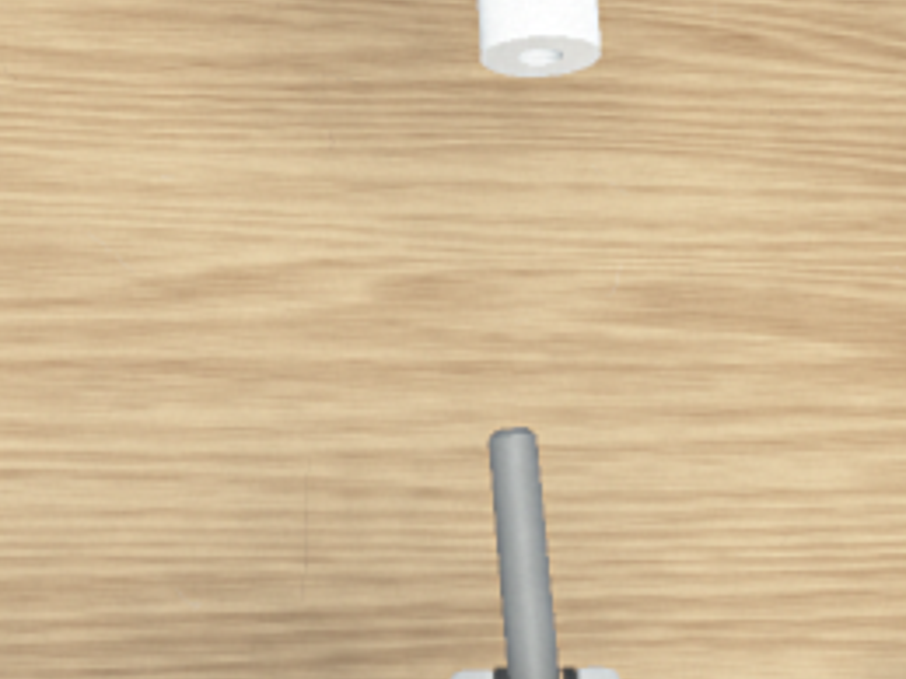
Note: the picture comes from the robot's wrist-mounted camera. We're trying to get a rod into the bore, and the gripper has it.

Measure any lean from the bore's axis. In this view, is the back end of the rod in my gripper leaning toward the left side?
No

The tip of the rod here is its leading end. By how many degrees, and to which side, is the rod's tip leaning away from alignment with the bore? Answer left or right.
2.5 degrees, left

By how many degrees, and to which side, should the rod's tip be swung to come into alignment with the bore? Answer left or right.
2.5 degrees, right

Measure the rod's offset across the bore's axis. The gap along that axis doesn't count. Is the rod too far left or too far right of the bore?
left

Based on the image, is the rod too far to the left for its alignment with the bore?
Yes

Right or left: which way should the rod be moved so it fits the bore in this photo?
right
